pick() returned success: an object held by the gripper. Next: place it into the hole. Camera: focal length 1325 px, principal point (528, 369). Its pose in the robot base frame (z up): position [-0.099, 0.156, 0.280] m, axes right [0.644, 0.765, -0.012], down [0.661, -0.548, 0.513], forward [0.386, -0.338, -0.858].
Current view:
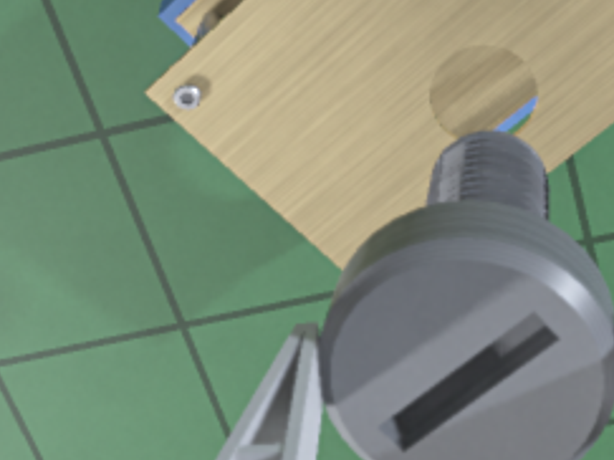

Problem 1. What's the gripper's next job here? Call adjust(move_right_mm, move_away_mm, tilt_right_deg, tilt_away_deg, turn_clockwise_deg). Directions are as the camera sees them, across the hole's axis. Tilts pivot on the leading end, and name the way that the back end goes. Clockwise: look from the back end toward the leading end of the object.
adjust(0.0, 0.1, 4, 6, 0)
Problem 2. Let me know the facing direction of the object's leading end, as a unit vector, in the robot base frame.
[0.01, 0.00, -1.00]
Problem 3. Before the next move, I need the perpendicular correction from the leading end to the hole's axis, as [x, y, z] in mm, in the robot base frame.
[0.1, -0.1, 0.0]
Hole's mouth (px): (483, 96)
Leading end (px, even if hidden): (490, 183)
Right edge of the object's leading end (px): (545, 181)
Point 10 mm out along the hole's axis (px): (485, 119)
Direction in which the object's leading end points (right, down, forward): [0.02, -0.50, 0.86]
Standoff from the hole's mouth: 35 mm
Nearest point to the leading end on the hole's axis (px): (490, 184)
